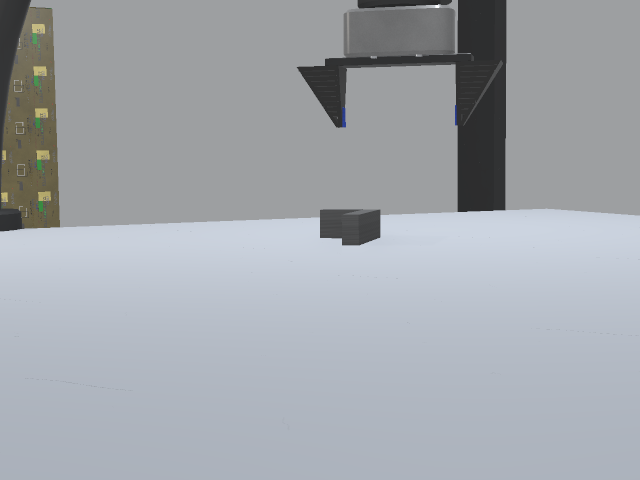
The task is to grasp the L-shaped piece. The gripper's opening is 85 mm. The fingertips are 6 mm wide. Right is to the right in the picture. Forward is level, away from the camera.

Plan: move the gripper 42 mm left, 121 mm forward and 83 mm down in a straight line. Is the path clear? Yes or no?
Yes
